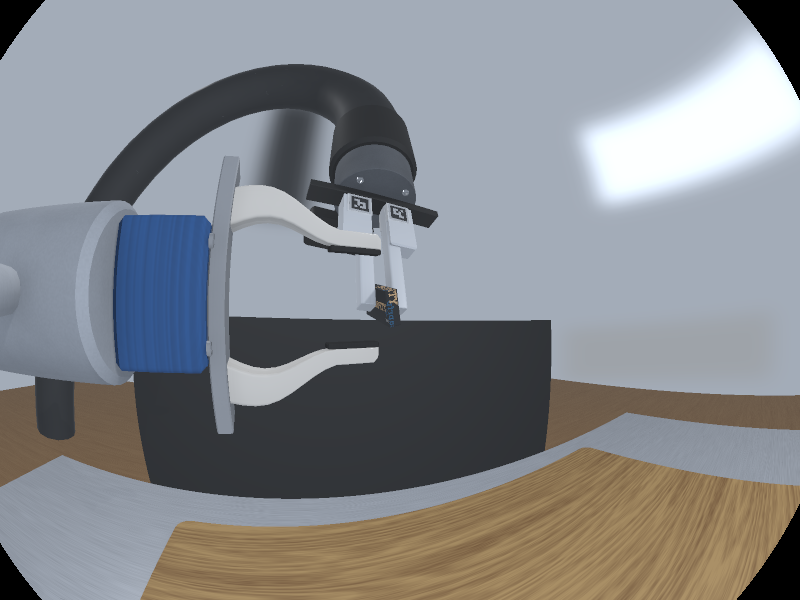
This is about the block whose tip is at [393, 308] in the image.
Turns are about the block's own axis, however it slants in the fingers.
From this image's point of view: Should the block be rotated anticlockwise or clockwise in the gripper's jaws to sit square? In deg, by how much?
Clockwise, 18 deg

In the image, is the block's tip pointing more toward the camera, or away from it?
Toward

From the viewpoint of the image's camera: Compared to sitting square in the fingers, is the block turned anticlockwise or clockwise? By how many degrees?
Anticlockwise, 18 deg

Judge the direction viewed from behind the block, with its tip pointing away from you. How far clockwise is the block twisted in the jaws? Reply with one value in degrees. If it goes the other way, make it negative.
18
